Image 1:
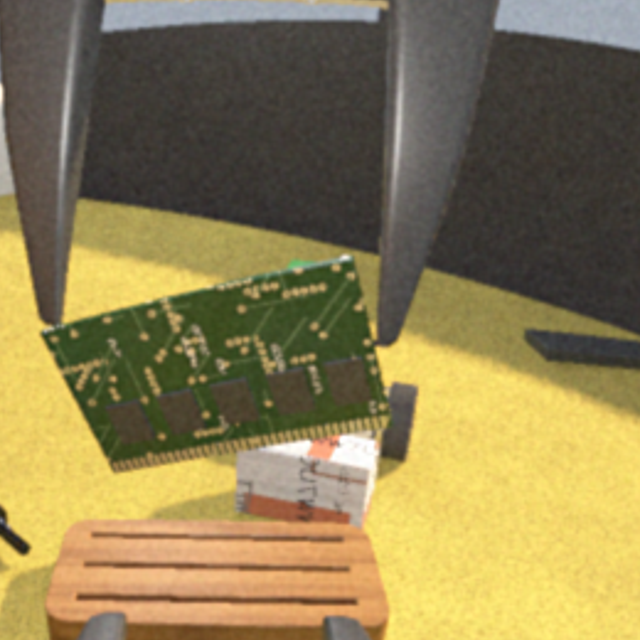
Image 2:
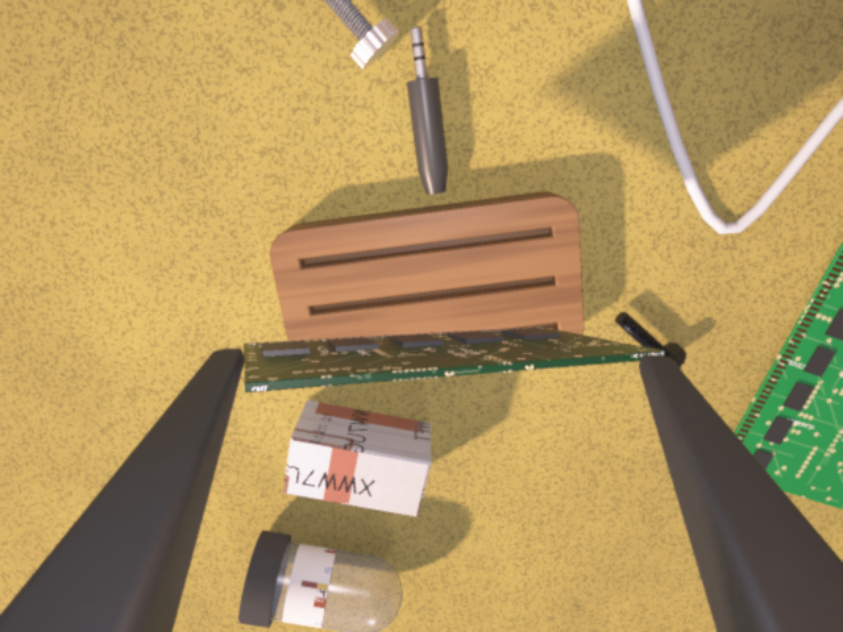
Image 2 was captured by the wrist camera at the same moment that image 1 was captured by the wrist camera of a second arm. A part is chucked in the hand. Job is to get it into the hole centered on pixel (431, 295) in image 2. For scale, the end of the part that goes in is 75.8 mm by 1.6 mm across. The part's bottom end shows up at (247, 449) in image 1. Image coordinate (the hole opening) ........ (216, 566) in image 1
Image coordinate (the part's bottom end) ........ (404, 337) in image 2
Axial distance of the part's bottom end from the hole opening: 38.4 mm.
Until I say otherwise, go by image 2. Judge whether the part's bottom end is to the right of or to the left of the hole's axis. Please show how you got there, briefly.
Leading end at (404, 337), hole at (431, 295)
Gap along the axis ≈ 38.4 mm
Pushed straight in, it lands at (408, 294)
Its miss has a component of 23.4 px to the left
Scale that way ≈ 3.22 px/mm
Offset = 23.4 / 3.22 = 7.3 mm
Answer: Left

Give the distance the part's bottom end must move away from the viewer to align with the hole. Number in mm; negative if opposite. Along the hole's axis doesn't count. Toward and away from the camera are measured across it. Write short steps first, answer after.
Image 2: leading end at (404, 337), hole at (431, 295)
Image 1: leading end at (247, 449), hole at (216, 566)
Let g be the gap along the axis, d the offset away from image 2's camera, and s the offset to the right in image 2
s ≈ -7.3 mm
In image 2 it looks 9.9 mm out along the axis: 0.28 g + 0.96 d + 0.07 s = 9.9
In image 1 it looks 30.4 mm out along the axis: 0.81 g + 0.58 d + 0.08 s = 30.4
Solving: g = 38.5 mm, d = -0.4 mm
Answer: 0.4

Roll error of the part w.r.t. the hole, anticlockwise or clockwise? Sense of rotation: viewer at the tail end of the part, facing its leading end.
Clockwise

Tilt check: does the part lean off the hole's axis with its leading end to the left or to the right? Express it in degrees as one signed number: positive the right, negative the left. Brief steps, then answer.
Leading end at (404, 337)
30 mm back along its center line: (444, 354)
If it were straight, that would be at (399, 390)
The difference has a component of 44.7 px to the right
At about 5.06 px/mm, that's 44.7 / 5.06 = 8.8 mm
Its tail end leans asin(8.8 / 30) = 17° that way, so its leading end points to the left
Answer: -17

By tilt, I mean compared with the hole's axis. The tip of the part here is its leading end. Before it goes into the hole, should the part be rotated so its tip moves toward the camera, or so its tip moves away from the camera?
It should be rotated so its tip moves toward the camera.

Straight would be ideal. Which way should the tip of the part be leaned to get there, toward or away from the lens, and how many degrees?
Toward the lens, 14°
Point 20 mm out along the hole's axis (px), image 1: (218, 506)
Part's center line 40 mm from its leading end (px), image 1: (197, 319)
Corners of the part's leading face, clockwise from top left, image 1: (120, 469), (386, 424), (386, 428), (119, 473)
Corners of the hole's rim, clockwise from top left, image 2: (310, 306), (554, 276), (554, 285), (311, 315)
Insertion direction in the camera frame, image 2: [0.00, -0.31, 0.95]
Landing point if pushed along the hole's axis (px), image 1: (241, 569)
